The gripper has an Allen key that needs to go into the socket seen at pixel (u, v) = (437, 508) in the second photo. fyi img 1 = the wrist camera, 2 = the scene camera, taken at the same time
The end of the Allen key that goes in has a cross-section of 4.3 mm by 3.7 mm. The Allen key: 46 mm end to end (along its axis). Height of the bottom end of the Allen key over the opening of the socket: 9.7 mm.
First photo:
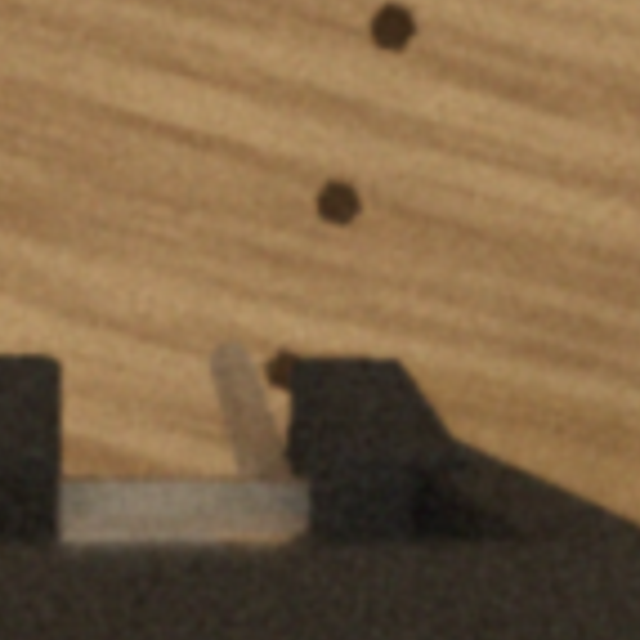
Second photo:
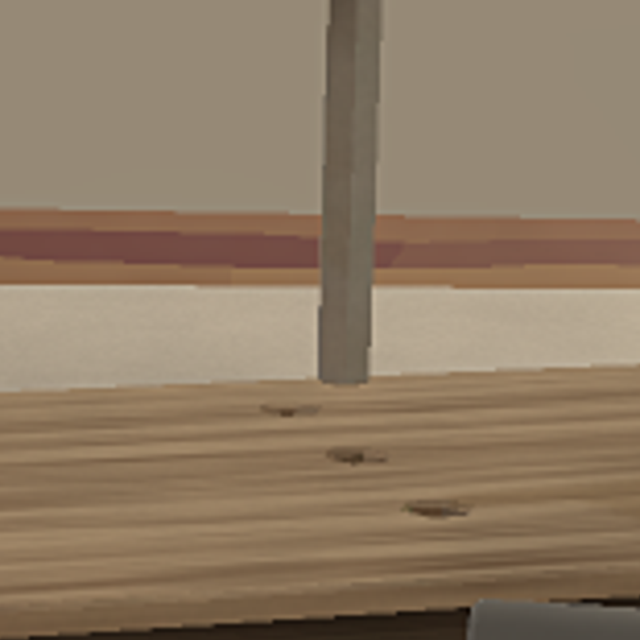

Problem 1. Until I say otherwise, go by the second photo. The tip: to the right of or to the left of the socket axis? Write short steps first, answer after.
Tip at (342, 381), socket at (437, 508)
Gap along the axis ≈ 9.7 mm
Pushed straight in, it lands at (338, 507)
Its miss has a component of 98.7 px left
Scale that way ≈ 13.31 px/mm
Offset = 98.7 / 13.31 = 7.4 mm
Answer: left
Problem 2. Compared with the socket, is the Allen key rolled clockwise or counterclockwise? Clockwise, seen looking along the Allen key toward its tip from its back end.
counterclockwise
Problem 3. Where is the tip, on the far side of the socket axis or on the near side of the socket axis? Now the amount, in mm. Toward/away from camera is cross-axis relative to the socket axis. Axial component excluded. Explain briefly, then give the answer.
The second photo: tip at (342, 381), socket at (437, 508)
The first photo: tip at (230, 361), socket at (287, 374)
Let g be the gap along the axis, d the offset away from the second photo's camera, and s the offset to the right in the second photo
s ≈ -7.4 mm
In the second photo it looks 9.2 mm out along the axis: 0.97 g + 0.25 d = 9.2
In the first photo it looks -4.4 mm across the axis (right is positive): 0.87 d + 0.5 s = -4.4
Solving: g = 9.7 mm, d = -0.8 mm
Answer: 0.8 mm to the near side
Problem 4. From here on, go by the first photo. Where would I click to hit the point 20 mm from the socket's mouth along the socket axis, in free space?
(310, 428)
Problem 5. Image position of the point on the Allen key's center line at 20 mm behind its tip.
(247, 417)
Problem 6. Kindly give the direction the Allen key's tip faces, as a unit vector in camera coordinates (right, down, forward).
[-0.03, -0.27, 0.96]
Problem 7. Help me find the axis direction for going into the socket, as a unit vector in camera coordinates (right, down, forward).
[-0.03, -0.27, 0.96]
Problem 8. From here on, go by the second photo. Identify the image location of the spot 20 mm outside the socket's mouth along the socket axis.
(448, 245)
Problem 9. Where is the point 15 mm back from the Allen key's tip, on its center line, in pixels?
(349, 181)
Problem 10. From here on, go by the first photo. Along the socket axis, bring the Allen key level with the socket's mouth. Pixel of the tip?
(223, 338)
